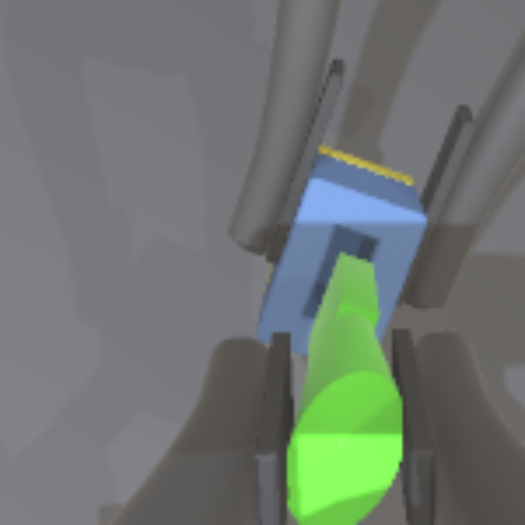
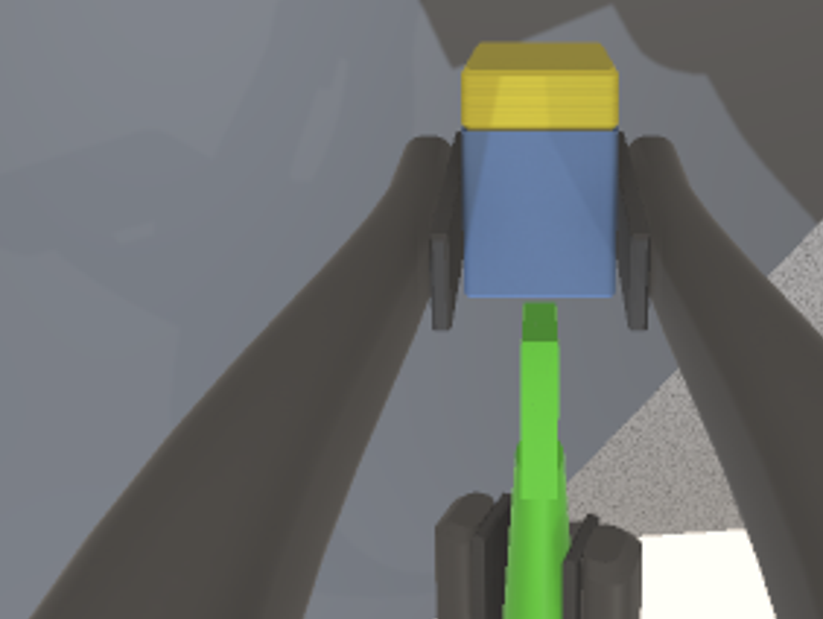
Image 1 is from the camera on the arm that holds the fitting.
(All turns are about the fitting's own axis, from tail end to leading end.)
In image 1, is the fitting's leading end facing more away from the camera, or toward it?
away
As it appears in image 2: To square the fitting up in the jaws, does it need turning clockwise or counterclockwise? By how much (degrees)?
clockwise, 21.0°
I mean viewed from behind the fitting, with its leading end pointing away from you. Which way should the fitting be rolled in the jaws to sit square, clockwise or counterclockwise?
counterclockwise
